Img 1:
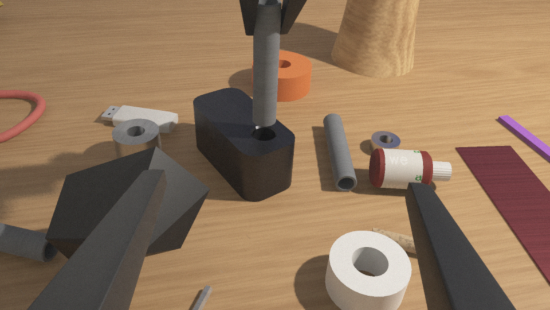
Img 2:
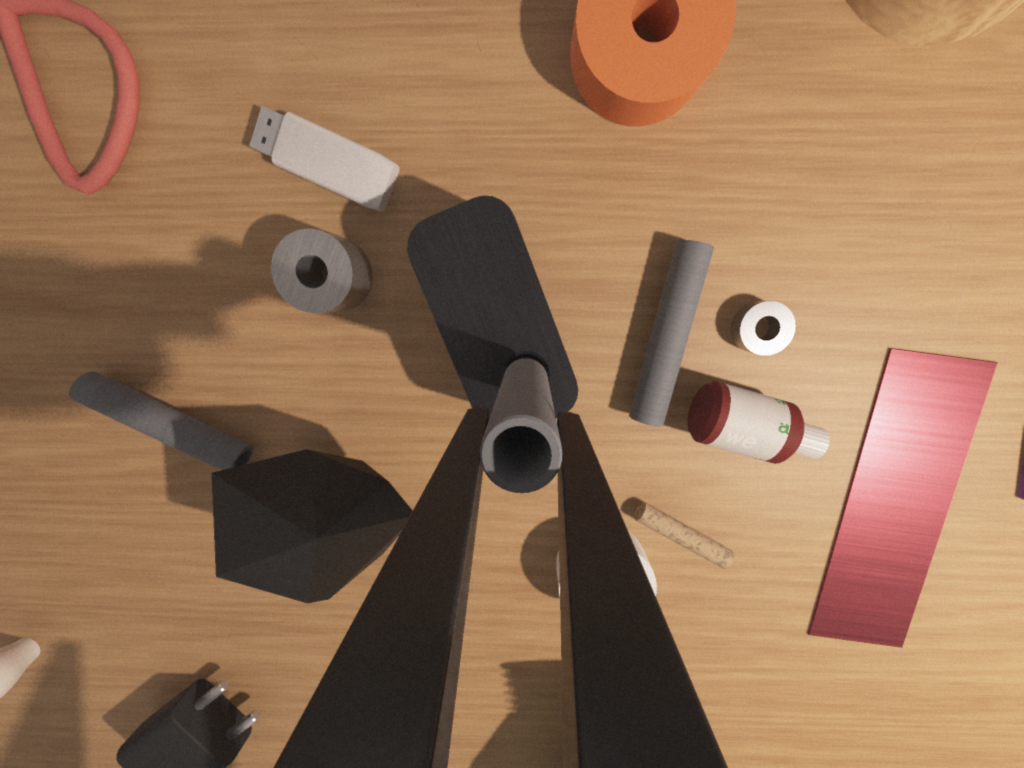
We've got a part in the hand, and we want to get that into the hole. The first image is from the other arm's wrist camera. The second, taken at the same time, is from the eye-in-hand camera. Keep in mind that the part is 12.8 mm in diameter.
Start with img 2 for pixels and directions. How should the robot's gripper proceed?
It's lined up and straight, so slide it straight in.
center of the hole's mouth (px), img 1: (263, 132)
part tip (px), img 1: (264, 119)
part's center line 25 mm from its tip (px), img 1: (265, 79)
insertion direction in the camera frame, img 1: [-0.04, 0.79, 0.61]
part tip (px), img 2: (525, 379)
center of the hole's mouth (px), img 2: (525, 375)
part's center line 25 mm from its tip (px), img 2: (524, 398)
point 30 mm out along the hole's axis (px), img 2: (525, 394)
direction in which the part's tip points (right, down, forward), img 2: [0.04, -0.19, 0.98]
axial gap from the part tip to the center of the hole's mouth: 8.7 mm
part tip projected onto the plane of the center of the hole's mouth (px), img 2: (525, 375)
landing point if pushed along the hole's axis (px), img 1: (263, 132)
